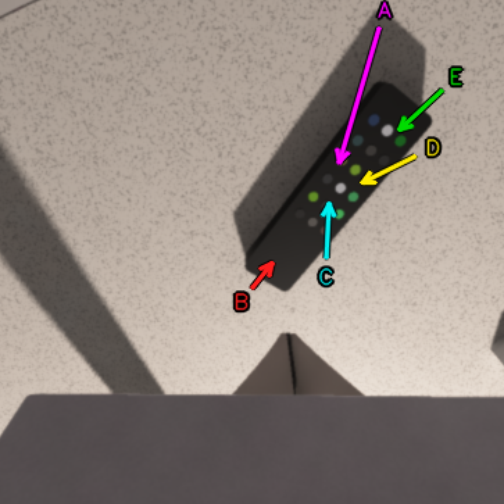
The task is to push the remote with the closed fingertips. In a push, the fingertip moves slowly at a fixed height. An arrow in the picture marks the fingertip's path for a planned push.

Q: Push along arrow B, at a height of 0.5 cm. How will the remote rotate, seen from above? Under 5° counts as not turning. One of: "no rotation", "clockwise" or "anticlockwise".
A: no rotation

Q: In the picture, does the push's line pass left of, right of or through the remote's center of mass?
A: Through it

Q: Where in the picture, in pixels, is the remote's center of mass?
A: (327, 197)

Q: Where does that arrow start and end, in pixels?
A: From (252, 287) to (271, 263)
